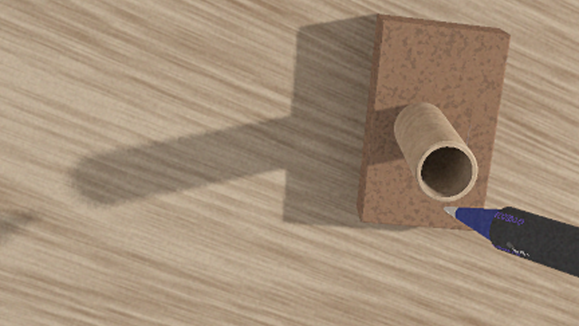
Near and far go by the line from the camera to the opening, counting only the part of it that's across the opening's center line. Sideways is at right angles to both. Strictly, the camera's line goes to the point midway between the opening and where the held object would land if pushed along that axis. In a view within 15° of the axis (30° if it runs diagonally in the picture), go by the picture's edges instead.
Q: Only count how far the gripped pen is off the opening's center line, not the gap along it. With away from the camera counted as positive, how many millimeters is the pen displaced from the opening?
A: 4.2 mm
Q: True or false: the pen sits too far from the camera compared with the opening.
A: True
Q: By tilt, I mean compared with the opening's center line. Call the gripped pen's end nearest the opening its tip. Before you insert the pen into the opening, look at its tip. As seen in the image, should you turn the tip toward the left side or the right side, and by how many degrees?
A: The right side, 28 degrees
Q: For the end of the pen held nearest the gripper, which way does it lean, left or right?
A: right
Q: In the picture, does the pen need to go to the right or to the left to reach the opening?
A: It needs to go to the right.
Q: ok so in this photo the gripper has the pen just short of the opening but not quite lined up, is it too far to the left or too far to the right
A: too far to the left
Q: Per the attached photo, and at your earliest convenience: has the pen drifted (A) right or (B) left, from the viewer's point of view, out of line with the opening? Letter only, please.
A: B
